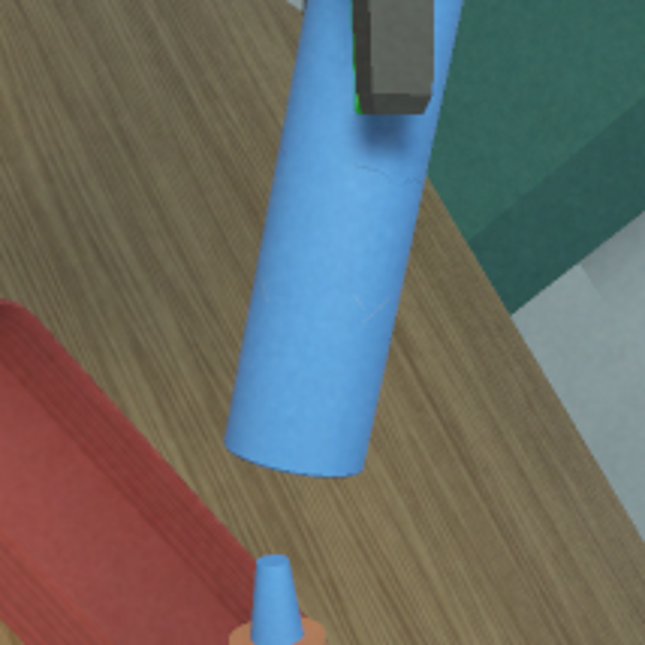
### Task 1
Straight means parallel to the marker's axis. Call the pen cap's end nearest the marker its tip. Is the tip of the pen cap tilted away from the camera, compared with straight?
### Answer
No

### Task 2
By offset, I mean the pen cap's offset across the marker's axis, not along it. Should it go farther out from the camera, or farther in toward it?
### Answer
Farther in toward the camera, 7 mm.

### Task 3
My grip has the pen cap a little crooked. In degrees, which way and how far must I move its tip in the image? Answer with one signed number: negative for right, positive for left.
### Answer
-14°

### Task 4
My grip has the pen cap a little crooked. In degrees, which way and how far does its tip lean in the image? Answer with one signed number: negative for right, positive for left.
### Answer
14°

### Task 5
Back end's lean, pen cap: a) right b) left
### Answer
a

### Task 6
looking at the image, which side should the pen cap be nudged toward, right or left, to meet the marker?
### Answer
left
